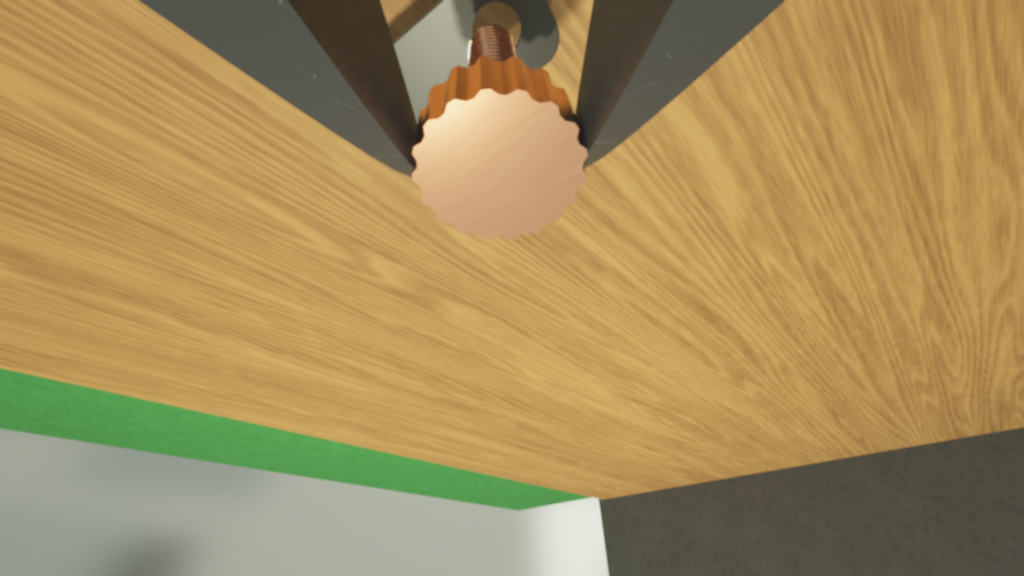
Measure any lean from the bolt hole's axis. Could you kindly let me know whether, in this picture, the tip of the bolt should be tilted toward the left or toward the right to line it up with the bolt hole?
The tip should be tilted toward the right.

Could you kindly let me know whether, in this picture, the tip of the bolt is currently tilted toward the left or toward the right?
The tip is tilted toward the left.

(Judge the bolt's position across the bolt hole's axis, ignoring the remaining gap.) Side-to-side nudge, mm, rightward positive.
1 mm

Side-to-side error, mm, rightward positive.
-1 mm

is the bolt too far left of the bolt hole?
yes

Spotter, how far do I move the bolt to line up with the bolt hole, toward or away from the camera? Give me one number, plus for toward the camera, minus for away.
+3 mm

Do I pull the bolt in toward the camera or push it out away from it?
Pull it in toward the camera, 3 mm.

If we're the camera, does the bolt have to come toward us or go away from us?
toward us
